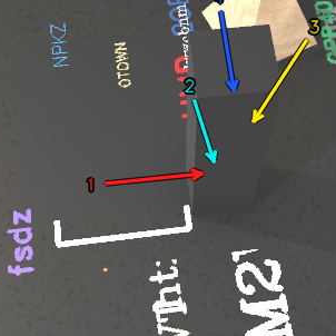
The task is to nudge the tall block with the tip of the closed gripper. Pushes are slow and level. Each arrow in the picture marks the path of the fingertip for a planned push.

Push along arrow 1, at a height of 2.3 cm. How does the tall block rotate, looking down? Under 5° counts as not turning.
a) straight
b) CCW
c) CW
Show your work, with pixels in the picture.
The push goes from [106, 183] to [201, 173].
In the picture, it goes mostly right.
The center of mass is at [224, 136]. Projected to the push's height, it's at [220, 171].
The push's line passes through the center of mass.
Pushing right, through the center of mass, slides it with almost no turn.
Answer: a
